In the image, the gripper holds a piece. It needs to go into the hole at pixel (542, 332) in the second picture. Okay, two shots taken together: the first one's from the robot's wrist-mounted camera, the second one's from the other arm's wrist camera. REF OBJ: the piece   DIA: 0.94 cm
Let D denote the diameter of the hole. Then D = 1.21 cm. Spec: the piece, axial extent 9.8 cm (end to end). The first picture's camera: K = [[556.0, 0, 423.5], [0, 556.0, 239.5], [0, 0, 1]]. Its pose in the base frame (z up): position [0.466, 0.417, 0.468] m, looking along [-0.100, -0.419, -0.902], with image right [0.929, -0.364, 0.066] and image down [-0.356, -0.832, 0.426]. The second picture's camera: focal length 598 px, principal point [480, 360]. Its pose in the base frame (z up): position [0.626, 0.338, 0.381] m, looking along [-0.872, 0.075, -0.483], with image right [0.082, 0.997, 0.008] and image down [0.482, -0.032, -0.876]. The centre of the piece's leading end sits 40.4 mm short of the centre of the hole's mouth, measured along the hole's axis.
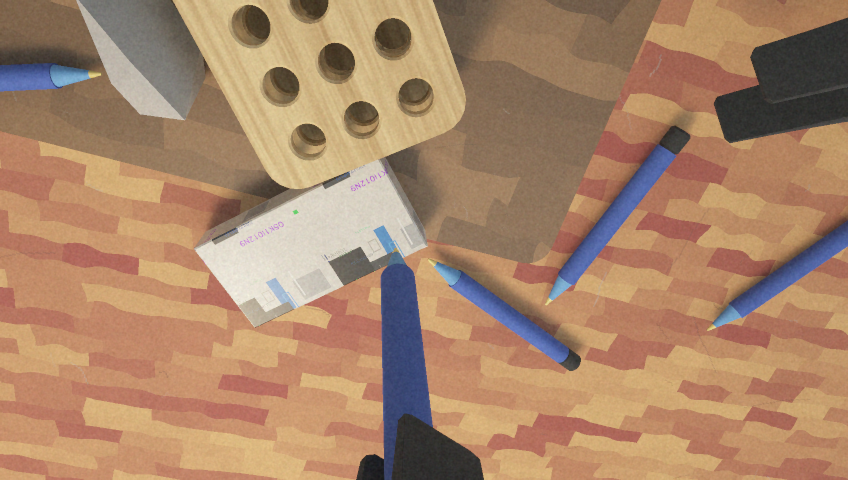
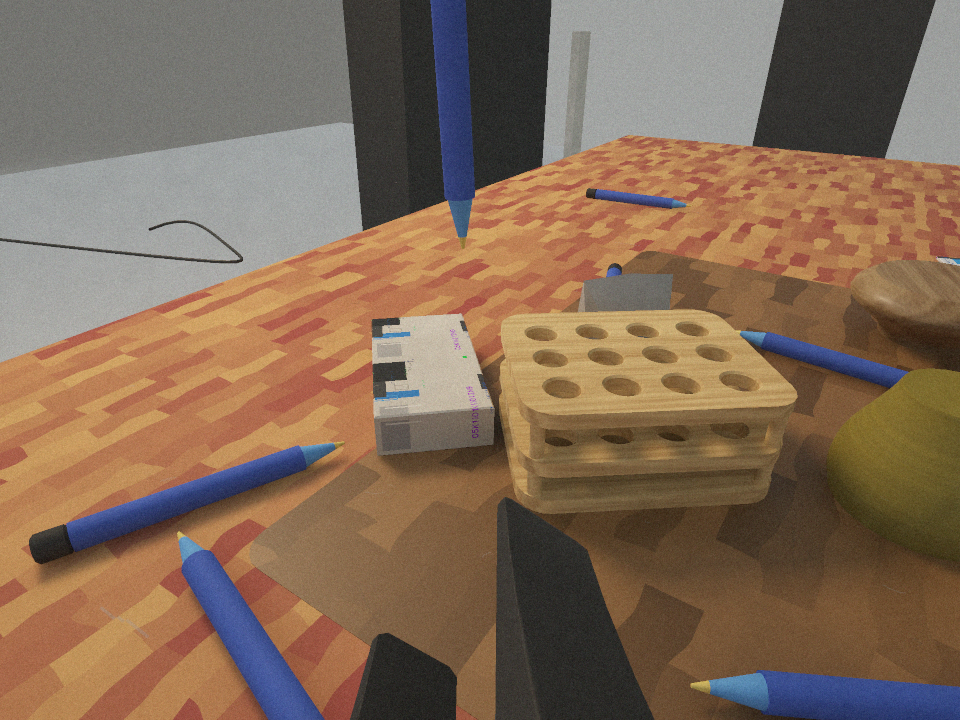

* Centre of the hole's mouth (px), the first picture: [308, 141]
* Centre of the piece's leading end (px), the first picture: [395, 249]
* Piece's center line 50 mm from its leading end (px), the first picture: [403, 359]
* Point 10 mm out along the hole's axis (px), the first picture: [304, 149]
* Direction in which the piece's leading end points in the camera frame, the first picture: [-0.08, -0.47, 0.88]
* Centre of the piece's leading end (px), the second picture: [463, 248]
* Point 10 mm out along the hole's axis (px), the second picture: [543, 309]
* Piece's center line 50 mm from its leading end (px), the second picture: [452, 77]
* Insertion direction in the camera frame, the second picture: [-0.01, 0.88, 0.48]
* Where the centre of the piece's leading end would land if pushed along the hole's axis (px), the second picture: [463, 358]
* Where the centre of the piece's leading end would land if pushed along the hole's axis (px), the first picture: [393, 200]
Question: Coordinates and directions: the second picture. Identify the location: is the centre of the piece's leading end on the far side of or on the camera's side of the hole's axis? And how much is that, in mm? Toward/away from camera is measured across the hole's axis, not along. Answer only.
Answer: Camera's side, 23 mm
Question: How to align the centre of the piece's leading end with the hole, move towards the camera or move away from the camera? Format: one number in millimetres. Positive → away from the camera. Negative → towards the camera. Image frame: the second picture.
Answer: 23
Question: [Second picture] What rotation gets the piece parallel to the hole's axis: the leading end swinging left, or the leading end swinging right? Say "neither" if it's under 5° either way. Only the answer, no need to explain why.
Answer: neither
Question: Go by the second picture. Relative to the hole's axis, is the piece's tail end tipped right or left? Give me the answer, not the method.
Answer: Left
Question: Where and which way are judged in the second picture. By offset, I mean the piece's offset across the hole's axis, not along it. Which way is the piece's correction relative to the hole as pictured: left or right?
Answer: Right
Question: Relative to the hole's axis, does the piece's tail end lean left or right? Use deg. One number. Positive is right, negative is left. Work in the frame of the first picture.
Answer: 1
